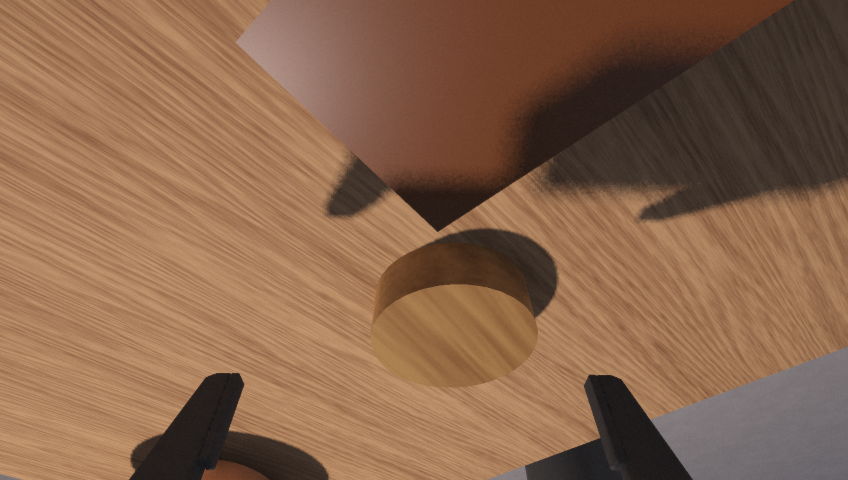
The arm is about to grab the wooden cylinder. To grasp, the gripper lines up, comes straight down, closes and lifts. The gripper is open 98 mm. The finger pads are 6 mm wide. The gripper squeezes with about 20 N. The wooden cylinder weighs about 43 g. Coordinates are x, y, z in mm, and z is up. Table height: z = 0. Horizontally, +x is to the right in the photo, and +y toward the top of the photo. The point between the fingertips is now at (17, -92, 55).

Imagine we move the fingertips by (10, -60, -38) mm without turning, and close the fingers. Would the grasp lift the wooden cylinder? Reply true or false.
false
